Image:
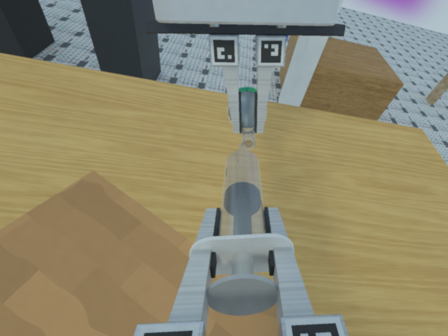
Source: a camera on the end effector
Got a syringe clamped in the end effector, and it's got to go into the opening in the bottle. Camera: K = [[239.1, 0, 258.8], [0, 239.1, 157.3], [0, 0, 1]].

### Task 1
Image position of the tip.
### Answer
[242, 145]

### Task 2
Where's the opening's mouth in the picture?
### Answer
[248, 144]

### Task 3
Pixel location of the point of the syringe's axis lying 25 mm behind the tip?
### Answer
[242, 168]

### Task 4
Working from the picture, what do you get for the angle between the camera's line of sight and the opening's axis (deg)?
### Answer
30

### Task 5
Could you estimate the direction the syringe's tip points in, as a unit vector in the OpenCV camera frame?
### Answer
[-0.06, -0.55, 0.83]

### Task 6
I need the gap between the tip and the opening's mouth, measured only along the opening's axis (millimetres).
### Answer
2.6

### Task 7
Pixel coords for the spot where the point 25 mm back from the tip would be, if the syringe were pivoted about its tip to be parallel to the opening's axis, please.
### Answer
[242, 168]

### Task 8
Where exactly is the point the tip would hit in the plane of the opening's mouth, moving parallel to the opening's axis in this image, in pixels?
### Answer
[242, 143]
